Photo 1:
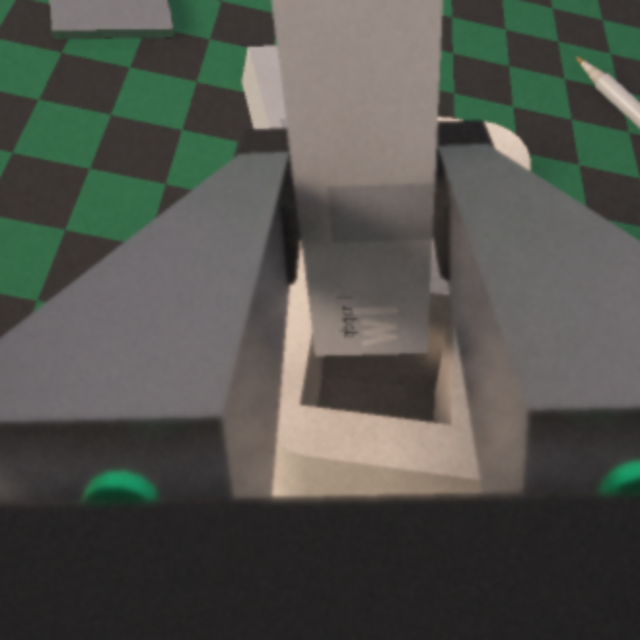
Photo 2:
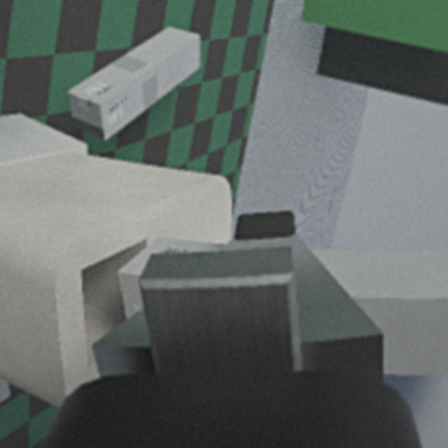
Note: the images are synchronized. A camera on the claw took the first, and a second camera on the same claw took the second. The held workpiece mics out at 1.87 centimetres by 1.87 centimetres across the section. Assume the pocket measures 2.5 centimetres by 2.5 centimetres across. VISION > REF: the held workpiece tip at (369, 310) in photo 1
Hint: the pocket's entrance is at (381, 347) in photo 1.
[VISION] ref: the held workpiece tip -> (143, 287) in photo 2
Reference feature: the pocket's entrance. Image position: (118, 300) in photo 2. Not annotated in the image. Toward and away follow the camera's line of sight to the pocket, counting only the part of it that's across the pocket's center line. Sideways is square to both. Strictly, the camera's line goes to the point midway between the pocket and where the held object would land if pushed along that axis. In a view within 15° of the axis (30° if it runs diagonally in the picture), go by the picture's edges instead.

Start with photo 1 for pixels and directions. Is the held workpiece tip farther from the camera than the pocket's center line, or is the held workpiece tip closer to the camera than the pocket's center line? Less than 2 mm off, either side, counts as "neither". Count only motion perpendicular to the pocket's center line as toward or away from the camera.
farther

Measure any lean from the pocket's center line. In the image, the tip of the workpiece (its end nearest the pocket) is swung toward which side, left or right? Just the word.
right

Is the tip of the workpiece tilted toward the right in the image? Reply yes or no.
yes

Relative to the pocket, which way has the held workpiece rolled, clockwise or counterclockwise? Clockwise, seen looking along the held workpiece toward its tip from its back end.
counterclockwise

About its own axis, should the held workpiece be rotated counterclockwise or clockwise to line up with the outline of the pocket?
clockwise

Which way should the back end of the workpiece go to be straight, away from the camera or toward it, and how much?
Toward the camera, 4 degrees.

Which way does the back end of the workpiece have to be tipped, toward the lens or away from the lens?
Toward the lens

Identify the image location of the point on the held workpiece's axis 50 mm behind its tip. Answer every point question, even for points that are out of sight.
(360, 84)

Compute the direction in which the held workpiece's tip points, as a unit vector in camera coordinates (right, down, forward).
[0.06, 0.74, 0.67]

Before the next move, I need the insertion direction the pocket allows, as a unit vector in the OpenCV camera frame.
[0.01, 0.69, 0.72]

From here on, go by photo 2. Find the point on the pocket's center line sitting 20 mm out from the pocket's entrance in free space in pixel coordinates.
(193, 322)

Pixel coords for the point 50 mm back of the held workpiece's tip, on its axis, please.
(358, 310)

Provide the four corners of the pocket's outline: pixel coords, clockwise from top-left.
(80, 269), (146, 238), (149, 325), (88, 366)

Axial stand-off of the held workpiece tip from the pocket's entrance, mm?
4 mm

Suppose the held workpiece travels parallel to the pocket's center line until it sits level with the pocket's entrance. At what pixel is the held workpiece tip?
(129, 283)

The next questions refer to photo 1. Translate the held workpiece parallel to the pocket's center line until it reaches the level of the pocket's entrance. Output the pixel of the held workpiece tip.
(368, 321)

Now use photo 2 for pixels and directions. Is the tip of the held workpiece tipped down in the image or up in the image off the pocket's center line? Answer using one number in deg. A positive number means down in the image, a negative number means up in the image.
5
